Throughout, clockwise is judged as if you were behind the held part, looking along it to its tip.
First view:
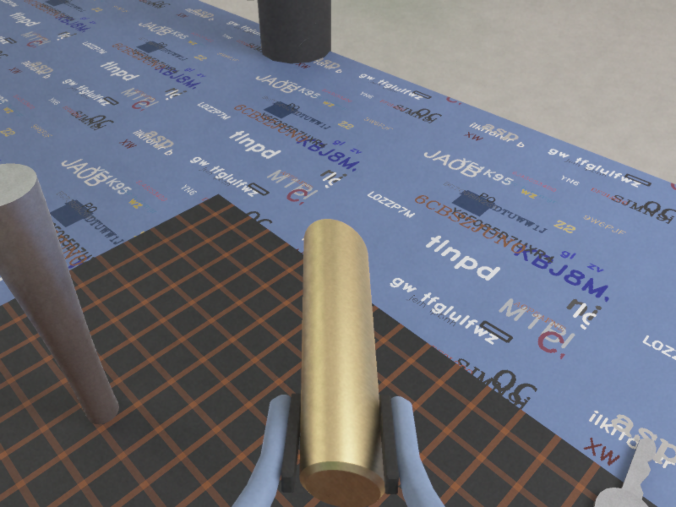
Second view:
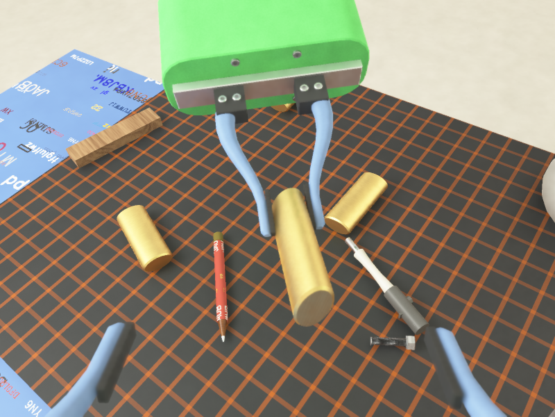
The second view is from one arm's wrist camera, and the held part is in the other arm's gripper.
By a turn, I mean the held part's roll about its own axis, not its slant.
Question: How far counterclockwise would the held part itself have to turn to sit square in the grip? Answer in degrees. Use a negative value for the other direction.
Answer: -20
